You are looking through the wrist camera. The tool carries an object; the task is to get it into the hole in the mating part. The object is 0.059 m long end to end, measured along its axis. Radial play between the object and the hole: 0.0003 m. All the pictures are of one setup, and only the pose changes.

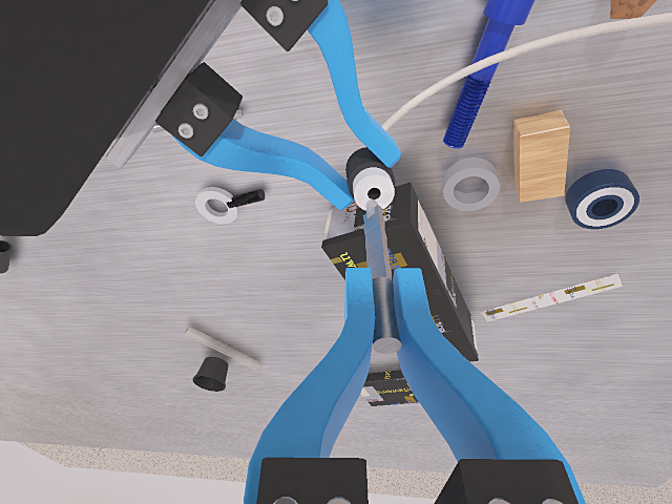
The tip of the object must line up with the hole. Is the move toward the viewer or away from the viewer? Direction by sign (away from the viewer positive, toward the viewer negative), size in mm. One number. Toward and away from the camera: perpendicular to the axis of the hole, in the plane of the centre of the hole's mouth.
-1
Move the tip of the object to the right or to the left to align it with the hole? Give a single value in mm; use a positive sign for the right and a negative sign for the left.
2

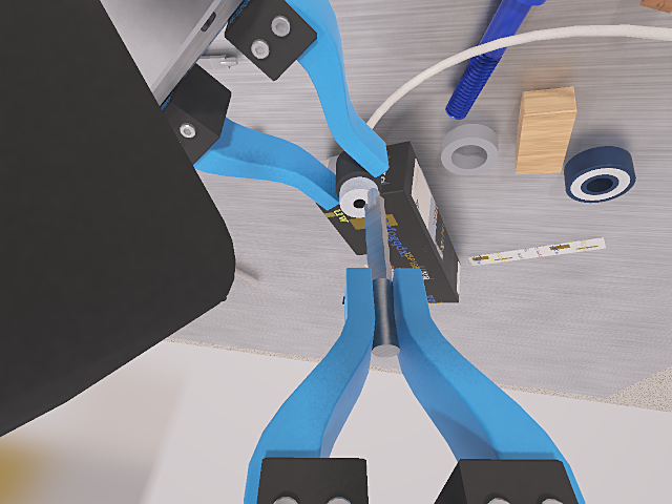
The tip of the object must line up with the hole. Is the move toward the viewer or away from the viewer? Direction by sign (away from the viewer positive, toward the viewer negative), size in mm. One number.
9
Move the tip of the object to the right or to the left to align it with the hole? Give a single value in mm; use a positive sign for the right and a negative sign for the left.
-5

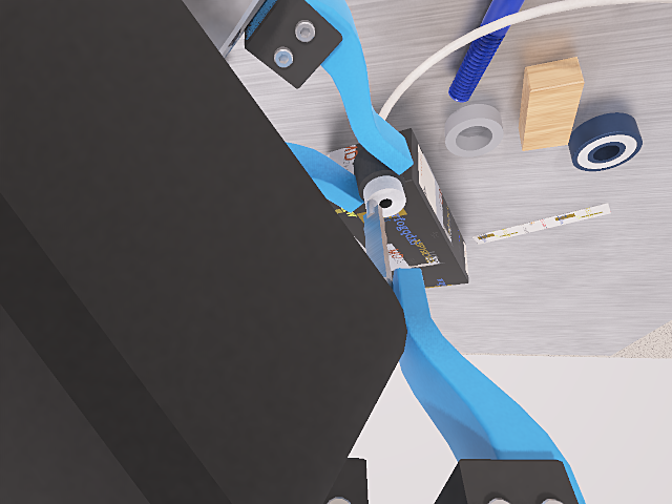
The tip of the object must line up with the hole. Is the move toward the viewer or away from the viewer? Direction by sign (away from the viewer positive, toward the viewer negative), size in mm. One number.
3
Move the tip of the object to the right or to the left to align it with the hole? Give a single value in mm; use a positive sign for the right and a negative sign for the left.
5

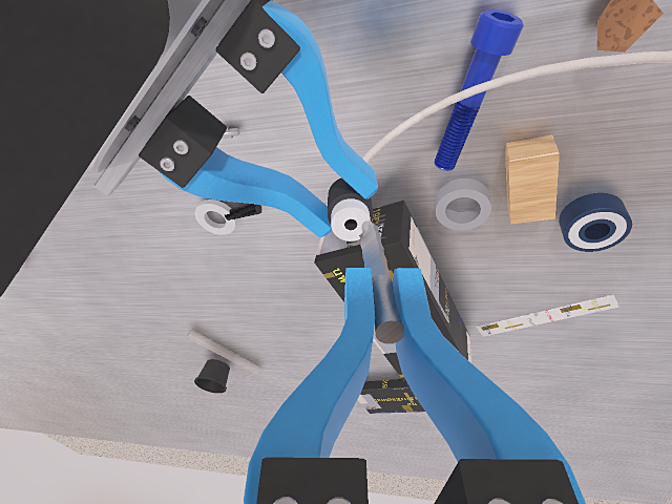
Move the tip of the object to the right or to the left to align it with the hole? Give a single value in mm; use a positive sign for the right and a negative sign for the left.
-6

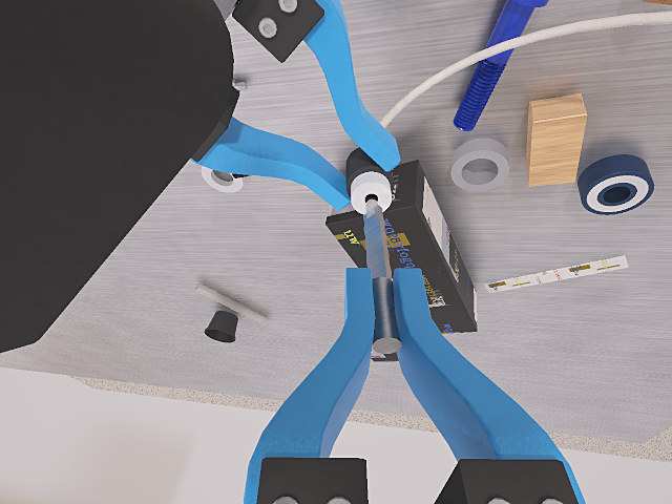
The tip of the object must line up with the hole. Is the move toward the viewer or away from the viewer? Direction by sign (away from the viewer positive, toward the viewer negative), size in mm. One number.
0
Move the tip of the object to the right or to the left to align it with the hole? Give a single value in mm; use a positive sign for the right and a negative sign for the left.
0

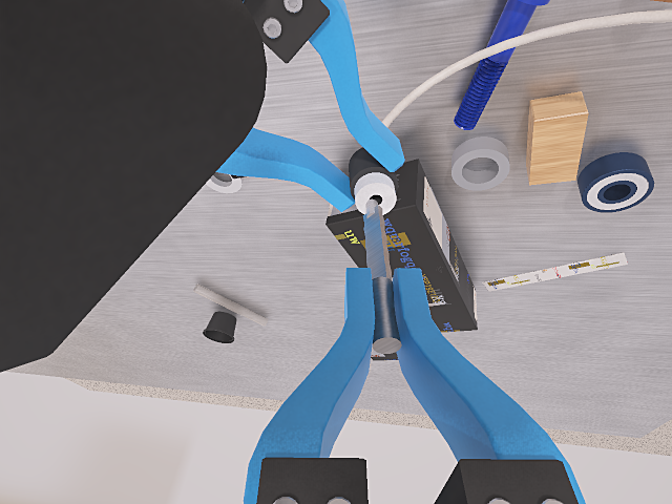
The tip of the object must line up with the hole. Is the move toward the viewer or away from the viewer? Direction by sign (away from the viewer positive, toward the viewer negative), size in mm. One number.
0
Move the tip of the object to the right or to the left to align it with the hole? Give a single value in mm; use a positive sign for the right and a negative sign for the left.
1

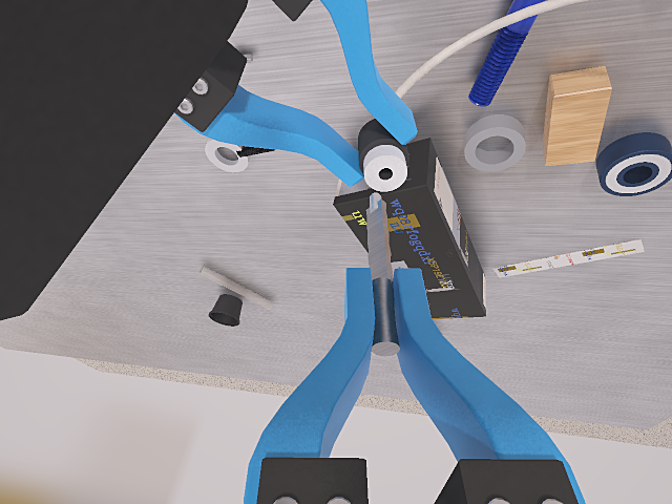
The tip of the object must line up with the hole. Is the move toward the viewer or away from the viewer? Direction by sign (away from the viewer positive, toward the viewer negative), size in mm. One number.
-7
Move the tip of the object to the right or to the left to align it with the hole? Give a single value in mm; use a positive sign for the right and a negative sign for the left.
4

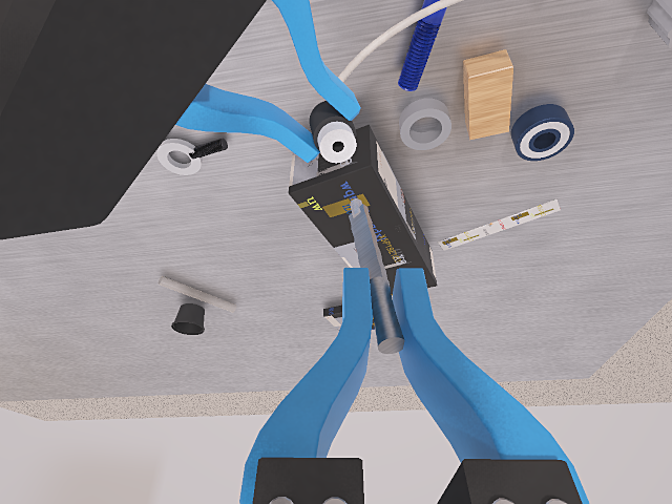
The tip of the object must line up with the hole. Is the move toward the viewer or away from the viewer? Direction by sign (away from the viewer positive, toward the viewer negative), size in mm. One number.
-6
